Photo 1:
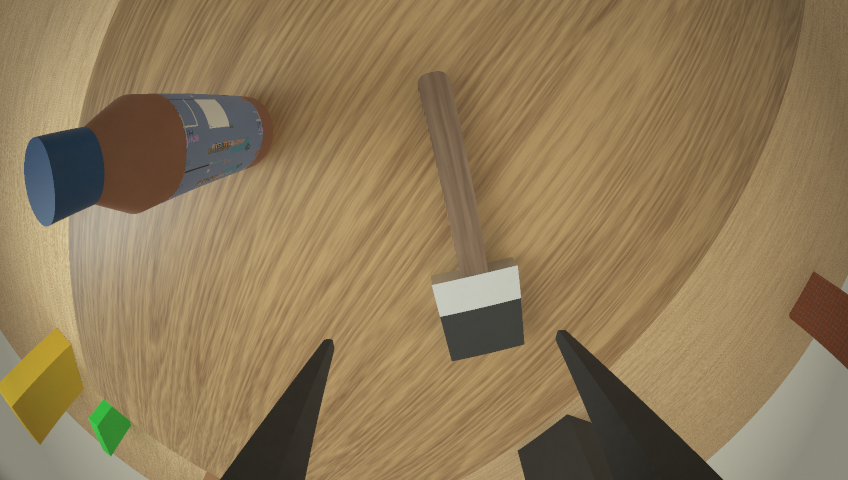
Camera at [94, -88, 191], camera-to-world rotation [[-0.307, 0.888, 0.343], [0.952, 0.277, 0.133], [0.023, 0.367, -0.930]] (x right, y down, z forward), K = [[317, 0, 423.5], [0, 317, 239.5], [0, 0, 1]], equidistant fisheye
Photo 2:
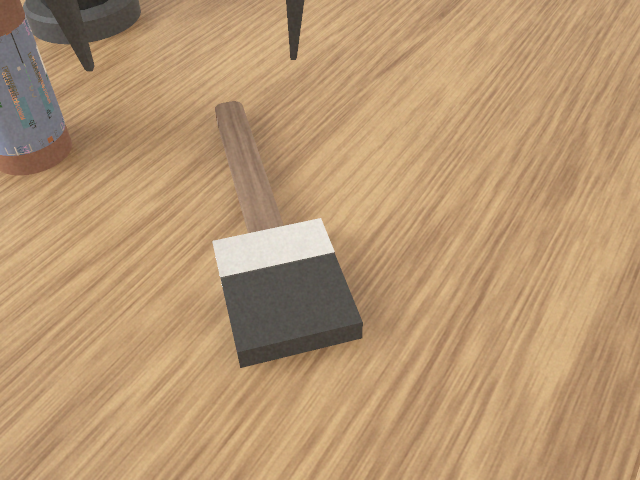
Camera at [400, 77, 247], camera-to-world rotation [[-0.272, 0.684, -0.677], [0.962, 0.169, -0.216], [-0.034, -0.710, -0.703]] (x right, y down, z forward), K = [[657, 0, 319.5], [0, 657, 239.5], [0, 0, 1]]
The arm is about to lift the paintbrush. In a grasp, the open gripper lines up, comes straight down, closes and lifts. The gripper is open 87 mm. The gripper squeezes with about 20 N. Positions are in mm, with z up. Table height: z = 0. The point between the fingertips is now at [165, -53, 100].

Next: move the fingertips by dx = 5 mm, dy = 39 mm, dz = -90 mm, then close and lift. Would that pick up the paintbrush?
Yes.
